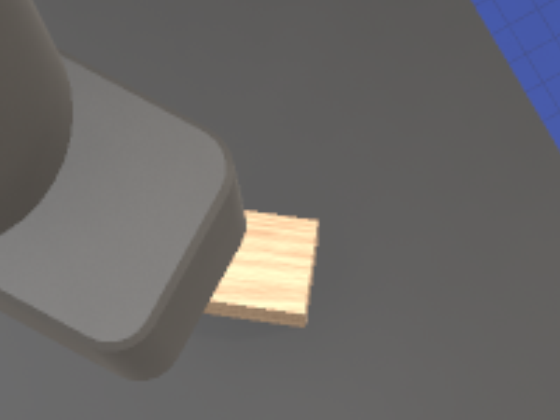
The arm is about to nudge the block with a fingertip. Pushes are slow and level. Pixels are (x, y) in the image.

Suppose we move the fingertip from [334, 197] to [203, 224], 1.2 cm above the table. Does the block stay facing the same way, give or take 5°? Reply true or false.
false
